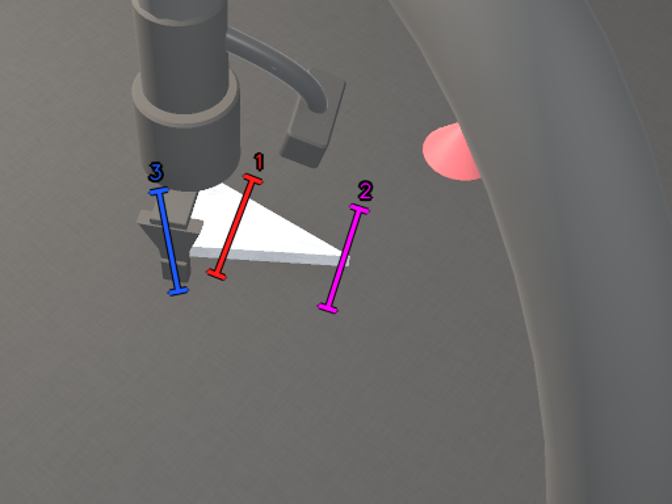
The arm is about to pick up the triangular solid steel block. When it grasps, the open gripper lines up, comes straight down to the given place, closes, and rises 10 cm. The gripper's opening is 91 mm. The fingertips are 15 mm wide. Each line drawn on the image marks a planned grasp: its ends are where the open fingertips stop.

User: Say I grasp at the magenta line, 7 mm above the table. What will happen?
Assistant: It swings in the fingers, since they grip too far from its center of mass.
